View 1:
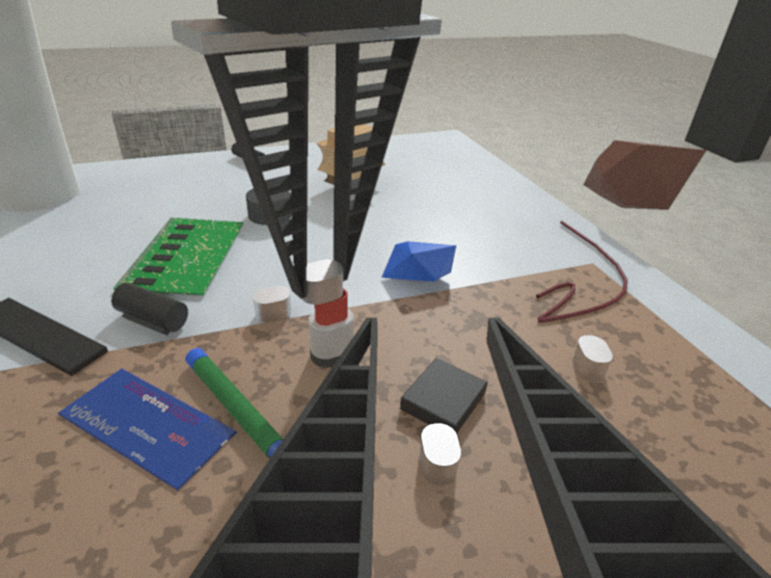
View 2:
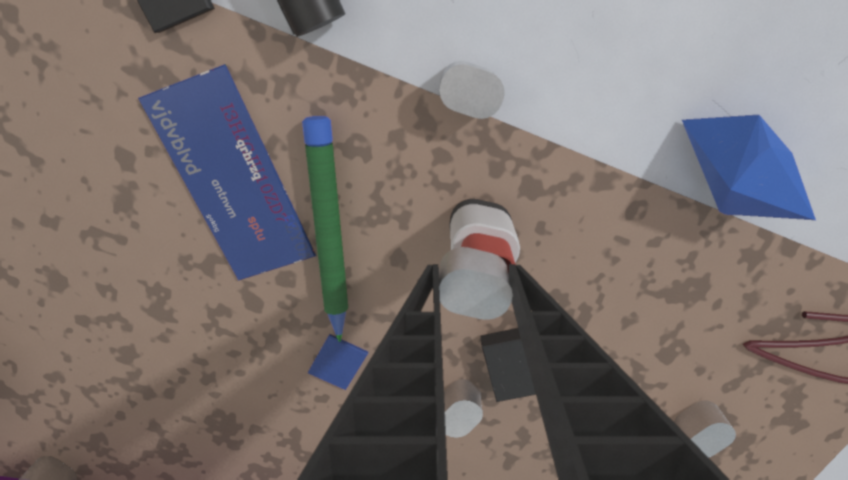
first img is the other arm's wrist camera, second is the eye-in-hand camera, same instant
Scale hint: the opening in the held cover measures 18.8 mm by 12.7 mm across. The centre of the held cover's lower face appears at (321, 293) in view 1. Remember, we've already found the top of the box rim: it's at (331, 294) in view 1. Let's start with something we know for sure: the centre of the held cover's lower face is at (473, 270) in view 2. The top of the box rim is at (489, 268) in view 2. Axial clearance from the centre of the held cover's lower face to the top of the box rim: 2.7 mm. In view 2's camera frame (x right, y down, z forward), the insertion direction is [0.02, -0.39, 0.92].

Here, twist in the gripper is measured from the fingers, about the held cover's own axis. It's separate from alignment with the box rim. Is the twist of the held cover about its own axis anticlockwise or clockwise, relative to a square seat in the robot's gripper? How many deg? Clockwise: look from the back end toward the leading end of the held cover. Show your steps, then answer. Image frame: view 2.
Across its leading end, its midline runs from (440, 263) to (505, 278)
Square in the fingers, that would run from (439, 270) to (507, 271)
So it's rolled about 14° clockwise
So: Clockwise, 14°
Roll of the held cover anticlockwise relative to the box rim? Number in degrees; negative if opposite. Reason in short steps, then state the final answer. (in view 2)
Across its leading end, its midline runs from (440, 263) to (505, 278)
Matched to the box rim, that would run from (439, 264) to (505, 277)
So it's rolled about 2° clockwise
So: -2
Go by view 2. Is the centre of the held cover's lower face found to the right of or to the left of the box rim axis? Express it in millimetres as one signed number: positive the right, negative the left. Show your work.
Leading end at (473, 270), box rim at (489, 268)
Gap along the axis ≈ 2.7 mm
Pushed straight on, it lands at (472, 266)
Its miss has a component of 16.4 px to the left
Scale that way ≈ 3.21 px/mm
Offset = 16.4 / 3.21 = 5.1 mm
So: -5.1
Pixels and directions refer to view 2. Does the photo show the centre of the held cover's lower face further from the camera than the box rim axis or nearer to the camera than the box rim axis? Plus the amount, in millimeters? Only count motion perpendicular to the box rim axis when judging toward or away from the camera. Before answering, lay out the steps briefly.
View 2: leading end at (473, 270), box rim at (489, 268)
View 1: leading end at (321, 293), box rim at (331, 294)
Let g be the gap along the axis, d the offset away from view 2's camera, and s the offset to the right in view 2
s ≈ -5.1 mm
In view 2 it looks -0.2 mm out along the axis: 0.46 g + 0.89 d + 0.03 s = -0.2
In view 1 it looks 0.6 mm out along the axis: 0.81 g - 0.41 d + 0.43 s = 0.6
Solving: g = 2.7 mm, d = -1.5 mm
So: Nearer, 1.5 mm
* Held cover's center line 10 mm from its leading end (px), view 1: (321, 277)
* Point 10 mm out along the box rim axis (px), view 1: (330, 278)
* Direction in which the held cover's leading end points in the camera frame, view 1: [-0.06, 0.79, 0.61]
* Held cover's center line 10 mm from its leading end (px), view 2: (474, 287)
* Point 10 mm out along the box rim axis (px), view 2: (492, 283)
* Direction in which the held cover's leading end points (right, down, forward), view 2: [0.03, -0.42, 0.91]
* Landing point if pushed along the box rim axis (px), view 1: (321, 298)
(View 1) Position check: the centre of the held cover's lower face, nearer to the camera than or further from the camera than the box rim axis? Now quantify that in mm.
Nearer, 2.6 mm
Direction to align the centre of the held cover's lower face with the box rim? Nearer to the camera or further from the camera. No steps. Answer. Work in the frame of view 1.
Further
